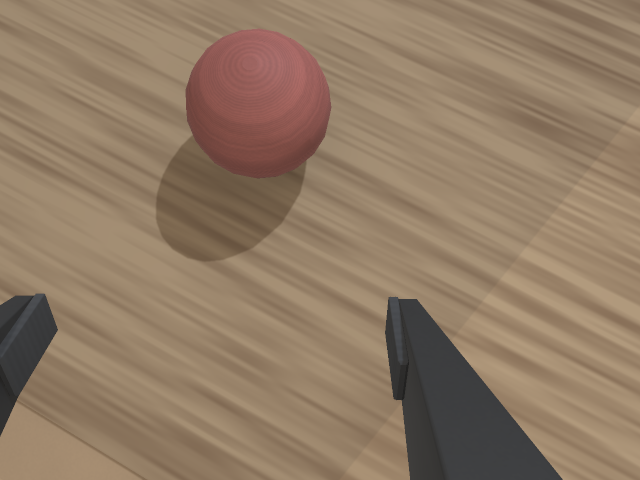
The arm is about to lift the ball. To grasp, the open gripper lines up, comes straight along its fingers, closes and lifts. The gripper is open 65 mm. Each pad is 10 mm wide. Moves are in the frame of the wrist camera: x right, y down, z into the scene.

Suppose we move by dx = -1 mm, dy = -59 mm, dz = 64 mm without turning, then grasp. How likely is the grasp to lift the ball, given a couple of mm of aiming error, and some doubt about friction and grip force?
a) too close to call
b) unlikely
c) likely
c
